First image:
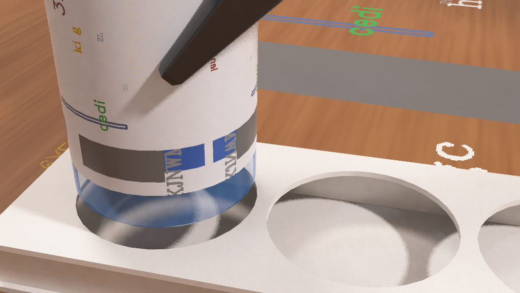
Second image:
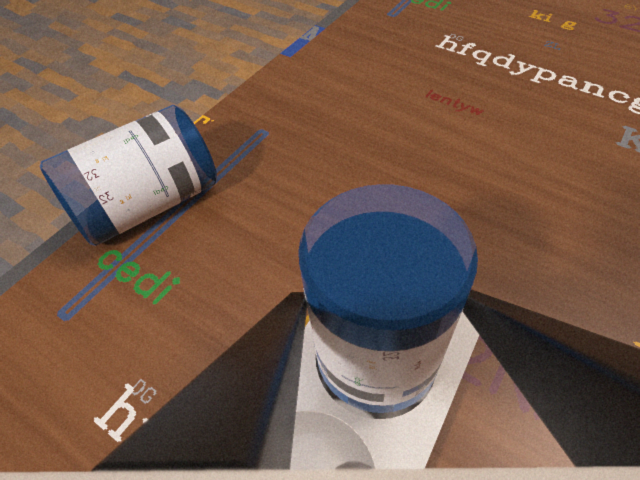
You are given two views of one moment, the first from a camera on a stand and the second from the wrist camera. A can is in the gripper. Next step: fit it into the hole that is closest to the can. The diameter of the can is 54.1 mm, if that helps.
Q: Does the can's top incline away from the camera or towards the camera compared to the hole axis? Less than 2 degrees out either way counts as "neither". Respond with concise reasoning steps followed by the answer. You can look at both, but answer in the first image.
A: If it were straight, the can would be seen about 58° from end-on
It's seen about 55° from end-on
Its top leans 58 - 55 = 3° towards the camera, so its bottom points away from the camera
Answer: Towards
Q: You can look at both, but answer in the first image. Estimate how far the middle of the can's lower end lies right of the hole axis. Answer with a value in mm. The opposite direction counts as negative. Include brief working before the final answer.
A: Bottom at [167, 175], hole at [167, 192]
Gap along the axis ≈ 6.1 mm
Pushed straight in, it lands at [168, 192]
Its miss has a component of 1.0 px right
Scale that way ≈ 3.26 px/mm
Offset = 1.0 / 3.26 = 0.3 mm
Answer: 0.3
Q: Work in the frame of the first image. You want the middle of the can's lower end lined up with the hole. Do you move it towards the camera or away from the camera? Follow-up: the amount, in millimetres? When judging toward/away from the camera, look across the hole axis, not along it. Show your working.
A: The first image: bottom at [167, 175], hole at [167, 192]
The second image: bottom at [377, 352], hole at [375, 356]
Let g be the gap along the axis, d the offset away from the first image's camera, and s the offset to the right in the first image
s ≈ 0.3 mm
In the first image it looks 5.2 mm out along the axis: 0.83 g + 0.55 d = 5.2
In the second image it looks 0.2 mm across the axis (right is positive): 0.99 d + 0.13 s = 0.2
Solving: g = 6.2 mm, d = 0.2 mm
Answer: Towards, 0.2 mm
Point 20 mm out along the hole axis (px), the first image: [163, 135]
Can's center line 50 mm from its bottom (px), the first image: [155, 19]
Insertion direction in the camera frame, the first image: [0.00, 0.87, 0.50]
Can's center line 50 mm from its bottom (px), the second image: [381, 297]
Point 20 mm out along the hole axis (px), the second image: [379, 338]
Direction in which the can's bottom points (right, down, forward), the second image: [0.07, 0.59, 0.80]
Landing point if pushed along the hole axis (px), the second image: [376, 357]
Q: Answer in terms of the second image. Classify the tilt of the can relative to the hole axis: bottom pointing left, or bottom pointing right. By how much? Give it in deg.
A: Right, 2 degrees
